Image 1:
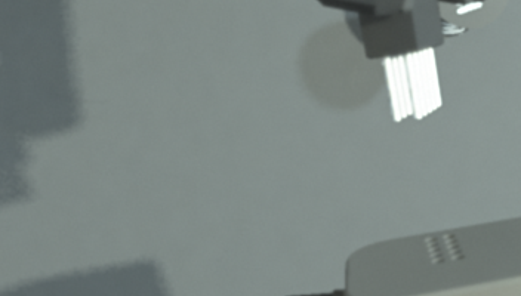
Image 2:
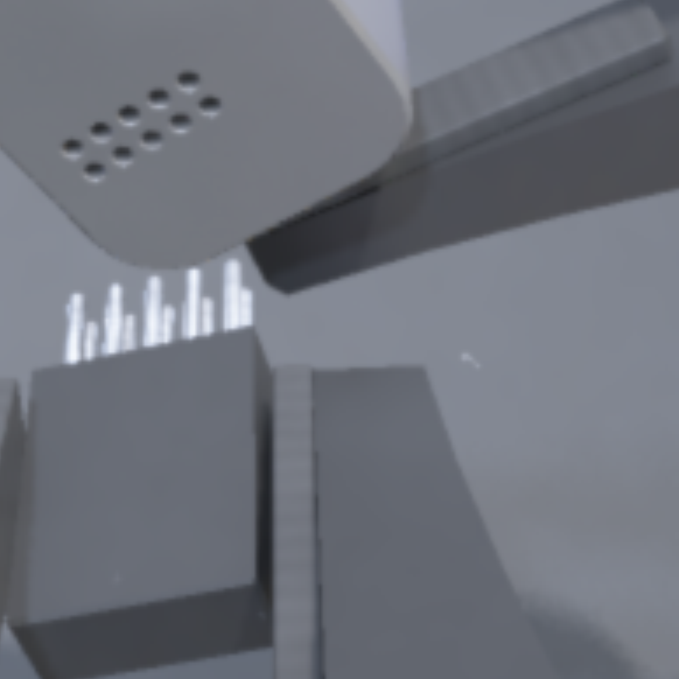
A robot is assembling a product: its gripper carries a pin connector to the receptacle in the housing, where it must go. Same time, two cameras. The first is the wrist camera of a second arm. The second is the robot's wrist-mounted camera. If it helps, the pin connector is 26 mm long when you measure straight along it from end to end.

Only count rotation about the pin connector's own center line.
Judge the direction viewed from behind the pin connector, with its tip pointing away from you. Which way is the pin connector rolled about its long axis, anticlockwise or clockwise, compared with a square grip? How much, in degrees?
12° anticlockwise
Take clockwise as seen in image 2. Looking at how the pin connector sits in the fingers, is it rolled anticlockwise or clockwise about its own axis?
Anticlockwise
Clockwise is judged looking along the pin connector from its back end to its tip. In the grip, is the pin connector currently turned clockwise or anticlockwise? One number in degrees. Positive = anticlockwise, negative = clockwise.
+12
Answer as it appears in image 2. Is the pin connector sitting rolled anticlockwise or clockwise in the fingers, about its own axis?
Anticlockwise
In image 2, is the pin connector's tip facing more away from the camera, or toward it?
Away
